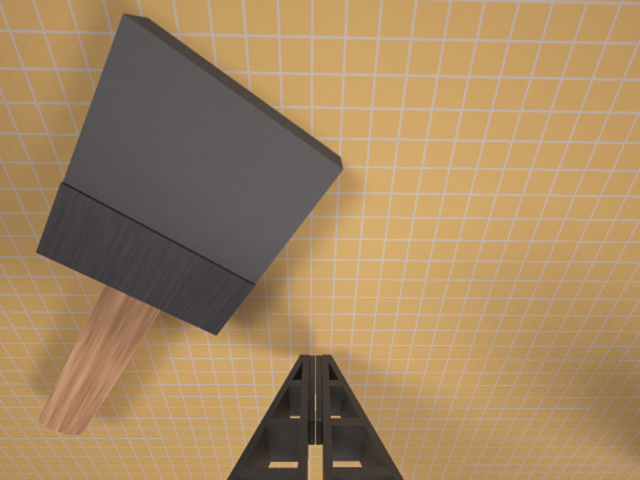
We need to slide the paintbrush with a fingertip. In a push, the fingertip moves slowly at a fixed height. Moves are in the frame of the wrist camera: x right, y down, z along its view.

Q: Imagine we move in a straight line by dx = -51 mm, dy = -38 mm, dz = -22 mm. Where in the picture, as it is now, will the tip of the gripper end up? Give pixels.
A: [154, 273]

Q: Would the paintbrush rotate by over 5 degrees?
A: No.
